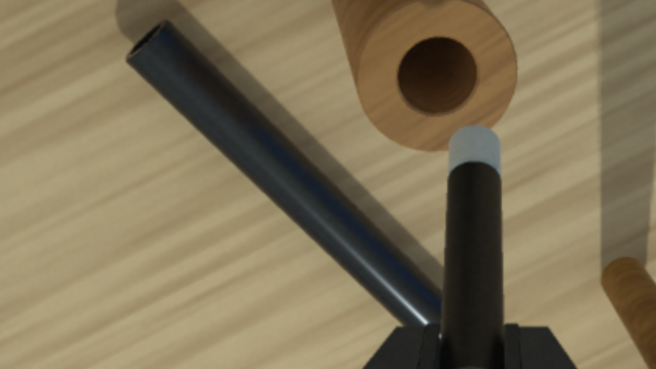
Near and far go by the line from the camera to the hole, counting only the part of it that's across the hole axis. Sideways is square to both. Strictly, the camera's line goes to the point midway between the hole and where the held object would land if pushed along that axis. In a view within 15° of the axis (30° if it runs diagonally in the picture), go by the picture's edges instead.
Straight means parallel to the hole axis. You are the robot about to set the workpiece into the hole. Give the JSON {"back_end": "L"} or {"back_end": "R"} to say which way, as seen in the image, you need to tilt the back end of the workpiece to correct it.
{"back_end": "R"}
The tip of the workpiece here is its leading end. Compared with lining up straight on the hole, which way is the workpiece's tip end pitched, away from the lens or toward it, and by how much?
Toward the lens, 10°
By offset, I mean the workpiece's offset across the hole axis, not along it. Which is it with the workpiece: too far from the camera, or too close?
Too far from the camera, 5.6 mm.
